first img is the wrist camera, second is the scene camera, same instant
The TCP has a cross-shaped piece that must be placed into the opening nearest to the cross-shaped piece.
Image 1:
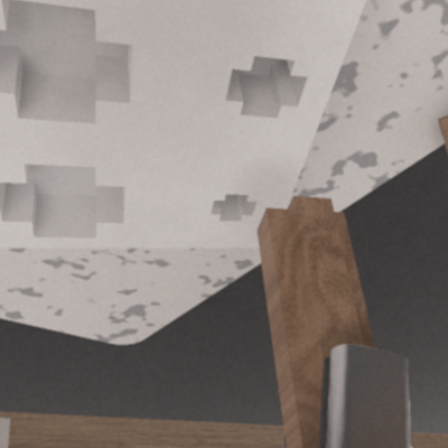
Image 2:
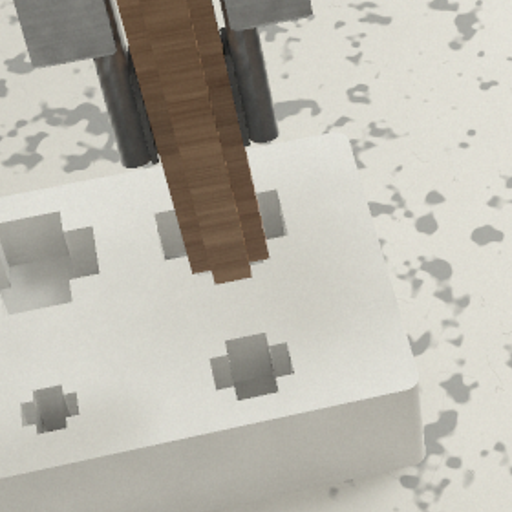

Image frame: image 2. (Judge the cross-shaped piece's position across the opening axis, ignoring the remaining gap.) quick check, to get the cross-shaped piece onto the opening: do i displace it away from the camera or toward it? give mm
away from the camera, 1.2 mm
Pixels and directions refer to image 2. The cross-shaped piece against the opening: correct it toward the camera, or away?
away
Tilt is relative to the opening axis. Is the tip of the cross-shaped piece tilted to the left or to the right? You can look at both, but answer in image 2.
The tip is tilted to the right.
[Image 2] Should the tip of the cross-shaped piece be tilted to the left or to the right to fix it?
The tip should be tilted to the left.
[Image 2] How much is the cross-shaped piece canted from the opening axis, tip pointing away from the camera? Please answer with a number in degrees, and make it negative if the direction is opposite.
-1
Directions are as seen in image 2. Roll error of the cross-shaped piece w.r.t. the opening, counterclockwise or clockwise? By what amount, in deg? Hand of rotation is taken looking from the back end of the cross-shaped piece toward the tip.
Clockwise, 2°
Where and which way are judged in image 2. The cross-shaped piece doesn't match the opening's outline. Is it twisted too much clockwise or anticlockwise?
clockwise
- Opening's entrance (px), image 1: (266, 88)
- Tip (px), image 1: (300, 221)
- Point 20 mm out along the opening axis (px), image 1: (278, 146)
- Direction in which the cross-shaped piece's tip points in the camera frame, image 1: [-0.18, -0.84, 0.52]
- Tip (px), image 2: (228, 253)
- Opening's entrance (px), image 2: (251, 366)
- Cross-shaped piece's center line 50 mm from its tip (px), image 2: (186, 86)
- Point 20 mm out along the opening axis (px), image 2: (240, 313)
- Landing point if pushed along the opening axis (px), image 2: (252, 369)
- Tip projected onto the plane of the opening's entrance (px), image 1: (271, 89)
